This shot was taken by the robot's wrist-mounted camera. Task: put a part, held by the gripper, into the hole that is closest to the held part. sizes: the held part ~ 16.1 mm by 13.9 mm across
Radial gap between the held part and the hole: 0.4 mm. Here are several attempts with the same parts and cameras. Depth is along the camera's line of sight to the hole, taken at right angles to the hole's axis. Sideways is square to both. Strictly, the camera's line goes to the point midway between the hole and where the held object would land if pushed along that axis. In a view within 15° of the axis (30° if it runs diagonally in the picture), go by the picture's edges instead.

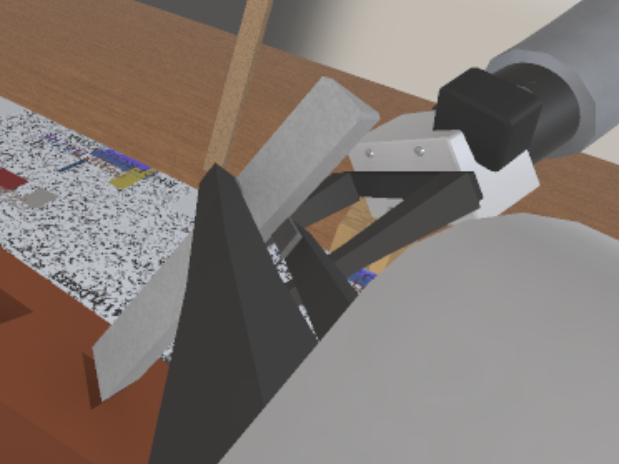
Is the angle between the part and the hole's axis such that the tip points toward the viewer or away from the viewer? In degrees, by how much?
away, 1°
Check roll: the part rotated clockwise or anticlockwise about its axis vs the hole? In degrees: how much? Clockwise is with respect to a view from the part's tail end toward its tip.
0°
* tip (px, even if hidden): [109, 377]
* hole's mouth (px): [101, 381]
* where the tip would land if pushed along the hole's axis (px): [98, 389]

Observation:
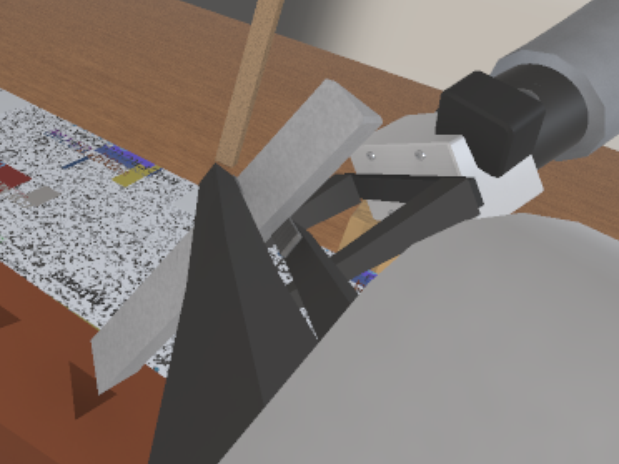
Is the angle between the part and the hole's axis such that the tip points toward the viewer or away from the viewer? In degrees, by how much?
0°
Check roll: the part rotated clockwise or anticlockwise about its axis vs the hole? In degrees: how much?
0°
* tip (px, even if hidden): [107, 370]
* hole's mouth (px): [87, 390]
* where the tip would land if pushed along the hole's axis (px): [87, 391]

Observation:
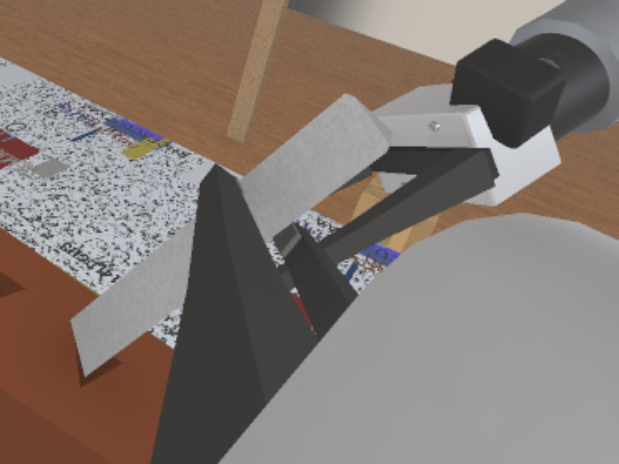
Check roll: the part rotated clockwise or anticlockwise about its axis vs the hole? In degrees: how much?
anticlockwise, 13°
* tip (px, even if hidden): [88, 348]
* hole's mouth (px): [92, 359]
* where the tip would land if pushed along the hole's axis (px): [83, 353]
